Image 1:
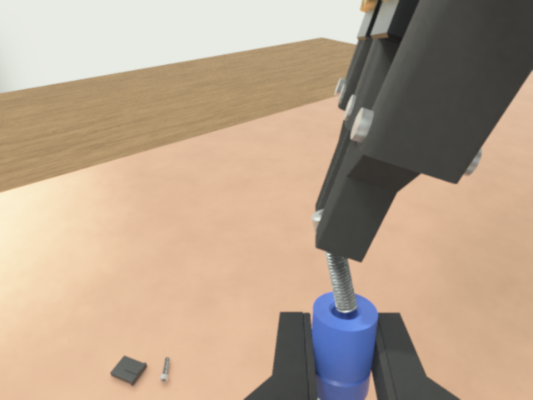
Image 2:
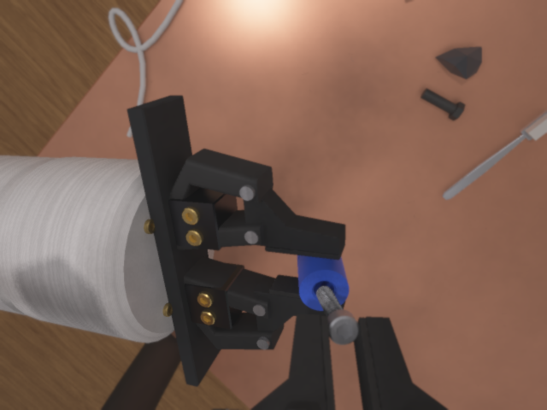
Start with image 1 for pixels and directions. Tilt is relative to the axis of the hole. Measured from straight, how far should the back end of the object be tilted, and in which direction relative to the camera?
4°, toward the camera
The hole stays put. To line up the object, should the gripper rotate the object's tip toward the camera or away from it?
Rotate the tip 4° away from the camera.
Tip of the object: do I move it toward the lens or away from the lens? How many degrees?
Away from the lens, 4°
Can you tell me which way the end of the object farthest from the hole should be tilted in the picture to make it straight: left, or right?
Right
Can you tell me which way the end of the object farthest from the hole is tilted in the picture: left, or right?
Left
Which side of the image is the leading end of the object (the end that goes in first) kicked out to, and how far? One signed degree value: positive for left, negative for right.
-14°
